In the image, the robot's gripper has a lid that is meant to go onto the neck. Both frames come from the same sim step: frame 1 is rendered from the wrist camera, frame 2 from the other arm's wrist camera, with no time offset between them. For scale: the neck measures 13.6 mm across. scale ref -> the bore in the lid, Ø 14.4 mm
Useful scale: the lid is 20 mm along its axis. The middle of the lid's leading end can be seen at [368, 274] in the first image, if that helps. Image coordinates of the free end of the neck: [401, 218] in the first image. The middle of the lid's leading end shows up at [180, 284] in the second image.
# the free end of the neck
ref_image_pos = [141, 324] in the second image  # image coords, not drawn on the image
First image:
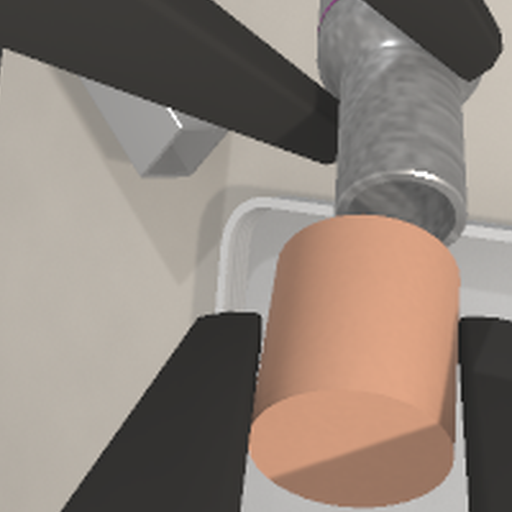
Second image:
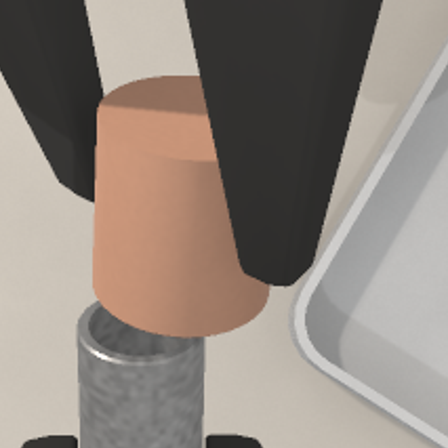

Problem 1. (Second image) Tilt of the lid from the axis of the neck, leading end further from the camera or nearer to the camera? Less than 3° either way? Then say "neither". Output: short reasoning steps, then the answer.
If it were straight, the lid would be seen about 57° from end-on
It's seen about 55° from end-on
Its tail end leans 57 - 55 = 2° nearer to the camera, so its leading end points further from the camera
Answer: neither
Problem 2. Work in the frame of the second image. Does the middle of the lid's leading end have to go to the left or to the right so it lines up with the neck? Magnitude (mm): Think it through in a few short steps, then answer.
Leading end at [180, 284], neck at [141, 324]
Gap along the axis ≈ 5.1 mm
Pushed straight on, it lands at [180, 325]
Its miss has a component of 38.9 px to the right
Scale that way ≈ 9.53 px/mm
Offset = 38.9 / 9.53 = 4.1 mm
Answer: Left, 4.1 mm
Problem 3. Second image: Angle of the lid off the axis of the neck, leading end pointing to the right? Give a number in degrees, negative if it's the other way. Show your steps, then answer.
Leading end at [180, 284]
10 mm back along its center line: [186, 200]
If it were straight, that would be at [181, 198]
The difference has a component of 4.9 px to the right
At about 10.06 px/mm, that's 4.9 / 10.06 = 0.5 mm
Its tail end leans asin(0.5 / 10) = 3° that way, so its leading end points to the left
Answer: -3
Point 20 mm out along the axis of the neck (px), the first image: [401, 389]
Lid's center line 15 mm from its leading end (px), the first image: [355, 406]
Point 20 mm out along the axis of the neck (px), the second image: [140, 153]
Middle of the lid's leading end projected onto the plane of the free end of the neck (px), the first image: [369, 234]
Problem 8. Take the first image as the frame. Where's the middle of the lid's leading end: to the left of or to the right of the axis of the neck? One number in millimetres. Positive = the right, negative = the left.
-3.2
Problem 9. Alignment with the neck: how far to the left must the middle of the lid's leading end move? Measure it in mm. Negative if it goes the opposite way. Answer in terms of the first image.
-3.2
